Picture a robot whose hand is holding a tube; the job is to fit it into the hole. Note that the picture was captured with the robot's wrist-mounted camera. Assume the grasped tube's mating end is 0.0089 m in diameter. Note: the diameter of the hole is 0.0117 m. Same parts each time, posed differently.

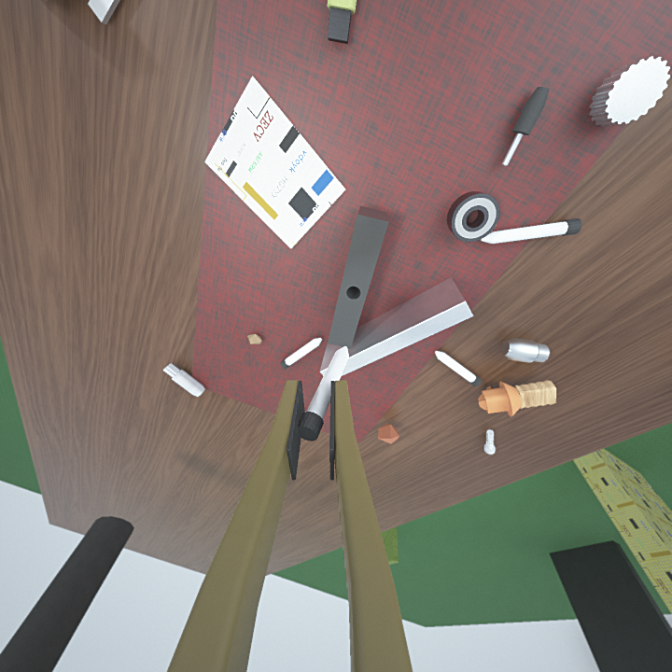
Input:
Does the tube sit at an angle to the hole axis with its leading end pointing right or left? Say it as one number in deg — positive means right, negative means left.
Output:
9.8
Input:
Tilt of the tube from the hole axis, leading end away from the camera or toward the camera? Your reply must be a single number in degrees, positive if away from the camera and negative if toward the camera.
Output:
-3.3
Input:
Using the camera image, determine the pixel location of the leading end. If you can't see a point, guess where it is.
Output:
(345, 347)
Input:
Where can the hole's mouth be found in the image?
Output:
(353, 292)

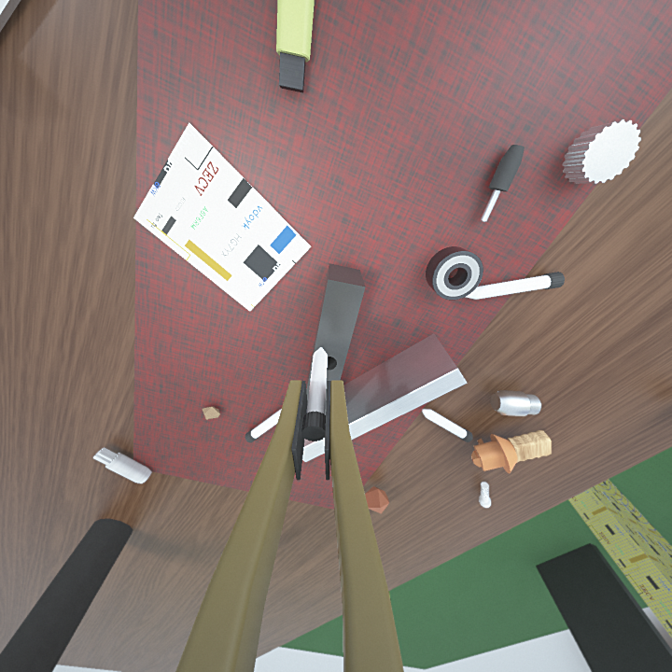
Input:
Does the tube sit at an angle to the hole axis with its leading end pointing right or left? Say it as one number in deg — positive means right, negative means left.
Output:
-0.1
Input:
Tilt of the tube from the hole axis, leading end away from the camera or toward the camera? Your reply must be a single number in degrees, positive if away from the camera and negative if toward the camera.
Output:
-3.5
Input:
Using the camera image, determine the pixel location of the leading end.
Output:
(320, 348)
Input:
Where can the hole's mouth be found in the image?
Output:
(328, 363)

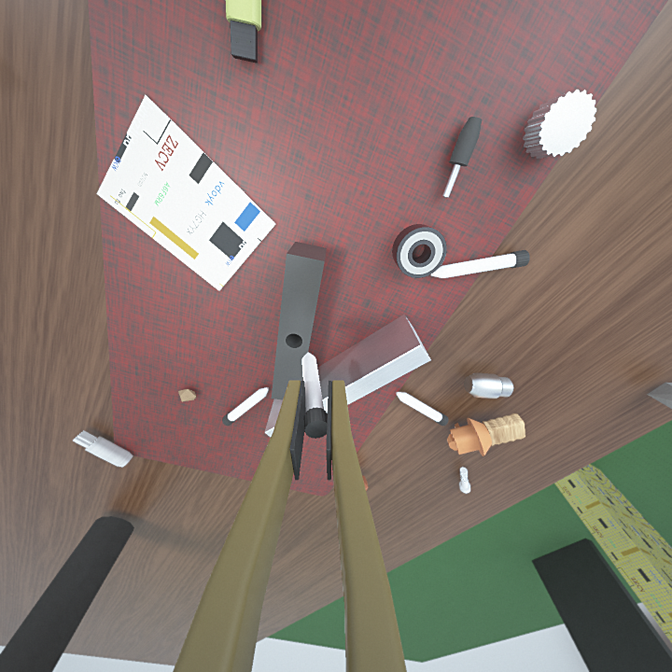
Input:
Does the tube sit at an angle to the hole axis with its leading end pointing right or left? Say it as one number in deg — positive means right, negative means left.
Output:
-8.2
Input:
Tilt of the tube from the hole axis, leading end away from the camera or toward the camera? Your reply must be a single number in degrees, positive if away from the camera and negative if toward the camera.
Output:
4.7
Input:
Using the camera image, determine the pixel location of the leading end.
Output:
(308, 353)
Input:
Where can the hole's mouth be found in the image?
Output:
(294, 341)

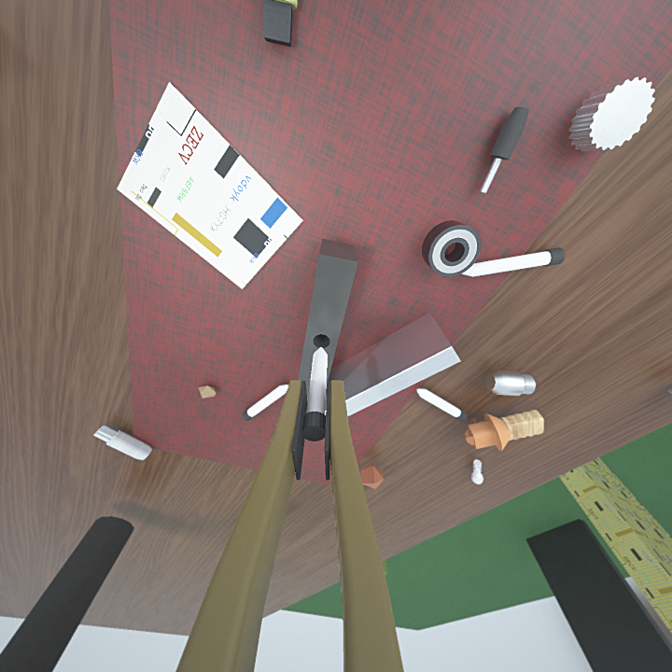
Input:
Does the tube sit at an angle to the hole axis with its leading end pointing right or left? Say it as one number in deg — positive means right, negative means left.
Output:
0.0
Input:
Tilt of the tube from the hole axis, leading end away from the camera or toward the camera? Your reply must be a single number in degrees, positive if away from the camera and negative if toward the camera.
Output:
0.0
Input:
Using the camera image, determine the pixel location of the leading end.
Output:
(320, 348)
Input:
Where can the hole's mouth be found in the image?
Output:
(321, 341)

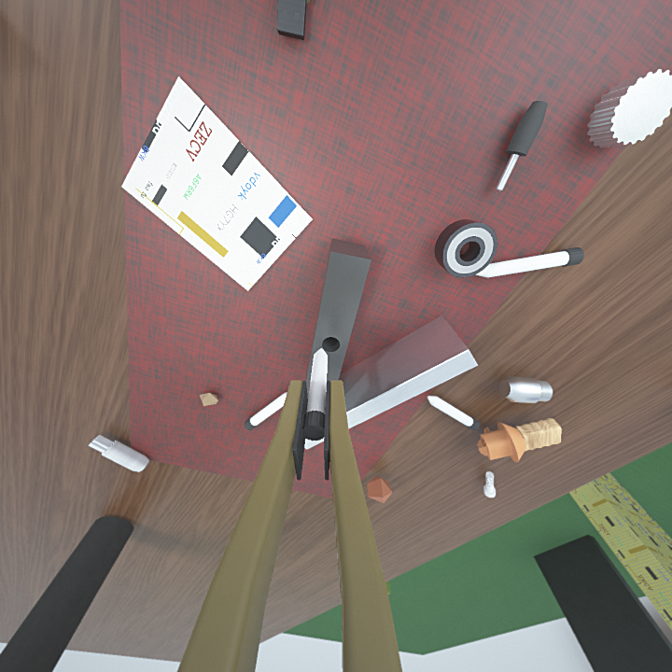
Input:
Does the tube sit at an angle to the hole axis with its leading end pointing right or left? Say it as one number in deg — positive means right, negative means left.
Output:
0.1
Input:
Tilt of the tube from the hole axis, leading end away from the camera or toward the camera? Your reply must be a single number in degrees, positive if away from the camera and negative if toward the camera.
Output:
-1.0
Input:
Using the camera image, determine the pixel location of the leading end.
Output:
(321, 349)
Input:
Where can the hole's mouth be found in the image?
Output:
(331, 344)

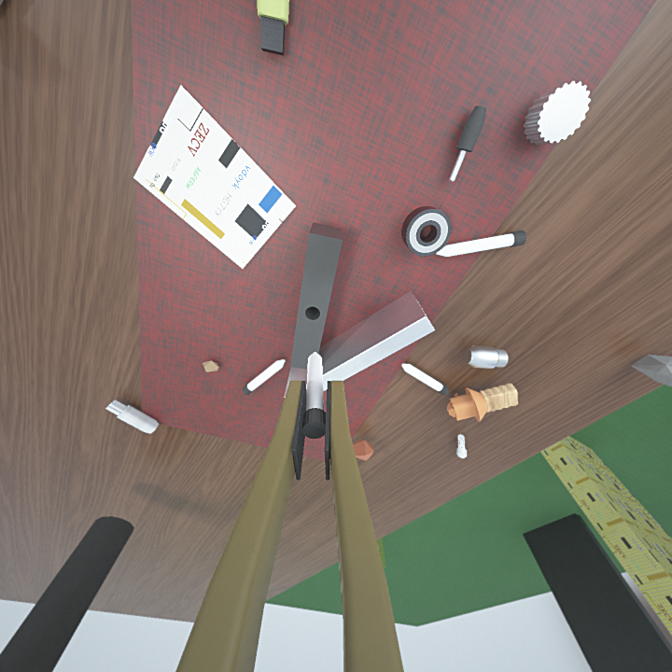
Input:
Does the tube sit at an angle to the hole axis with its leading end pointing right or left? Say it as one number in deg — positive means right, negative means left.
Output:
-3.2
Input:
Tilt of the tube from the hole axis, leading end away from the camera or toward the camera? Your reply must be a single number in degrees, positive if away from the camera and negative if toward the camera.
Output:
5.9
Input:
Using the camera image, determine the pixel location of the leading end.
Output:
(314, 353)
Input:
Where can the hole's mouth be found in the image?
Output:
(312, 313)

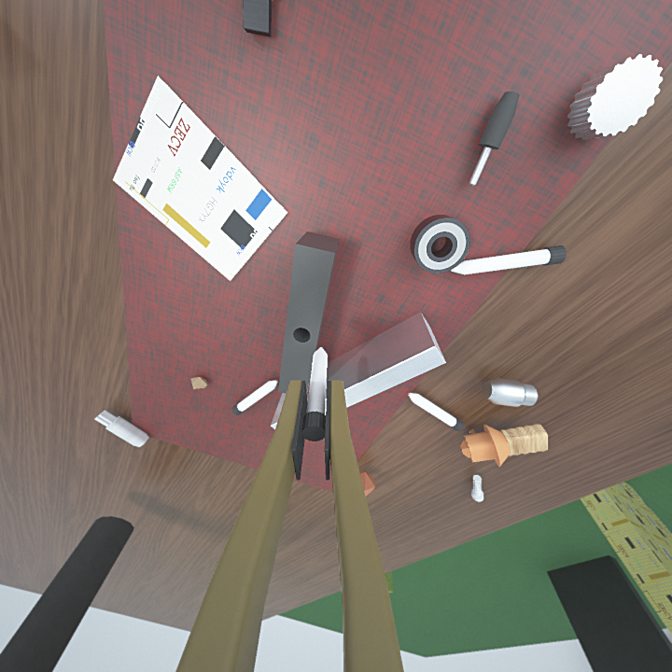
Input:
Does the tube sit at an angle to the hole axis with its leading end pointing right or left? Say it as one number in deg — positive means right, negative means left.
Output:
-5.2
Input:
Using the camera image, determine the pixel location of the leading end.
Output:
(320, 348)
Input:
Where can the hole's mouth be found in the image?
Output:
(301, 335)

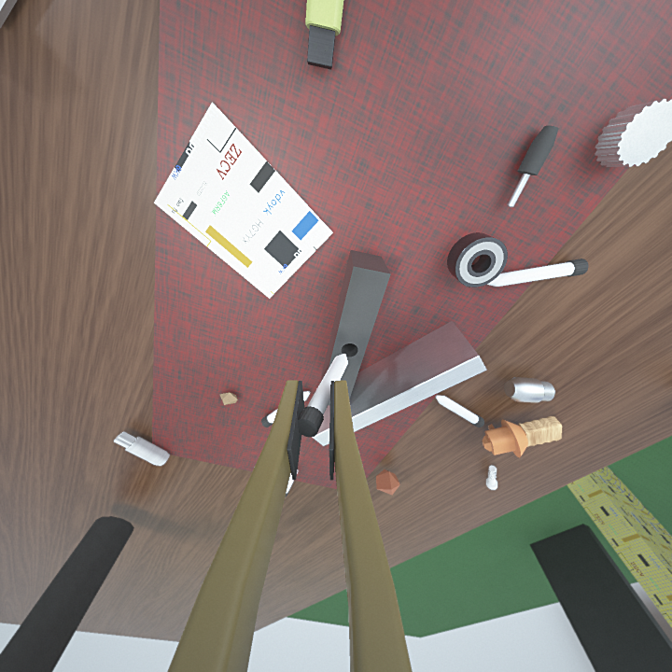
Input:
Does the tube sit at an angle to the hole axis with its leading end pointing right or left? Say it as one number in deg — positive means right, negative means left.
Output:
16.6
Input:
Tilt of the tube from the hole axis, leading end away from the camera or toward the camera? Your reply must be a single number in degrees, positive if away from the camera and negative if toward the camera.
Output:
6.2
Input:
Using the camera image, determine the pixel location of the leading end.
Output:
(344, 355)
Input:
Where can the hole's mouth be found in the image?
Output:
(349, 350)
